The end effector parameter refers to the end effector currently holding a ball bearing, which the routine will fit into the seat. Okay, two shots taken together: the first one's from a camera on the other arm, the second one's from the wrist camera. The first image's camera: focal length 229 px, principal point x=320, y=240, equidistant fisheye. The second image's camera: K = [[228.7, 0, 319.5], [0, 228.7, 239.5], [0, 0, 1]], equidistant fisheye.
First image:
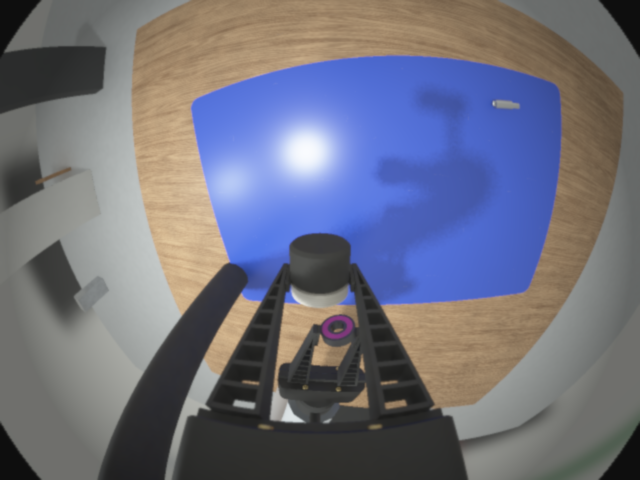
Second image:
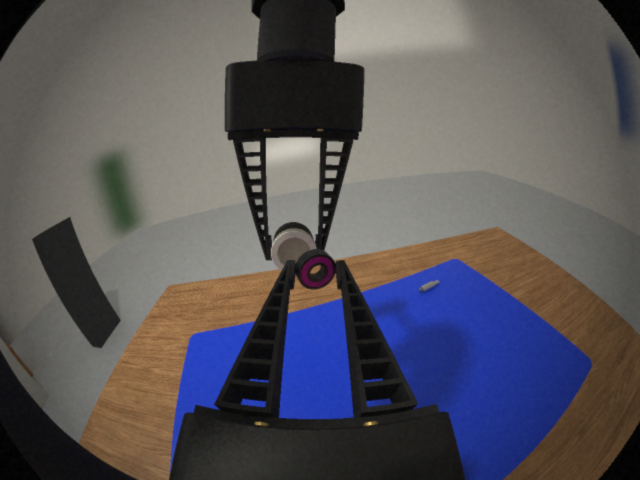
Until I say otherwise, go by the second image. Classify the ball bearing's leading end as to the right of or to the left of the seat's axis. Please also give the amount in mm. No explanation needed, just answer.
right, 12 mm

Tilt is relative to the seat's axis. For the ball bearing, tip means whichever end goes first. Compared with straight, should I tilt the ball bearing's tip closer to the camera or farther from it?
Farther from the camera.

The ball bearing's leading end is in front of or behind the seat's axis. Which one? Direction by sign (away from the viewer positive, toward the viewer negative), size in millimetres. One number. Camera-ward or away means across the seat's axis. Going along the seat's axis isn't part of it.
0

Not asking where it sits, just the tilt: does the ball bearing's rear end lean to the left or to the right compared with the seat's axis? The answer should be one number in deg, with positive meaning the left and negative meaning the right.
-12

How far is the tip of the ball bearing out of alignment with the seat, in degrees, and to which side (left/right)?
12 degrees, left
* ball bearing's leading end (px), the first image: x=337, y=326
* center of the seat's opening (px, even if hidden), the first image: x=319, y=290
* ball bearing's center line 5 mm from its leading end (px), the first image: x=338, y=331
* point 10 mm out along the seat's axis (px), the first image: x=319, y=303
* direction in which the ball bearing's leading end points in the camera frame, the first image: [-0.22, -0.88, -0.42]
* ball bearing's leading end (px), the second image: x=313, y=267
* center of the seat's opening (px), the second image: x=294, y=253
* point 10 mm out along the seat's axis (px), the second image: x=294, y=258
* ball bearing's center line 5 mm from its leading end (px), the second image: x=316, y=270
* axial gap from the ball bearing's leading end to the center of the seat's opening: 30 mm
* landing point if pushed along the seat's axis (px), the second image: x=309, y=251
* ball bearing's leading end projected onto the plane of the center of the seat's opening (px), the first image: x=339, y=292
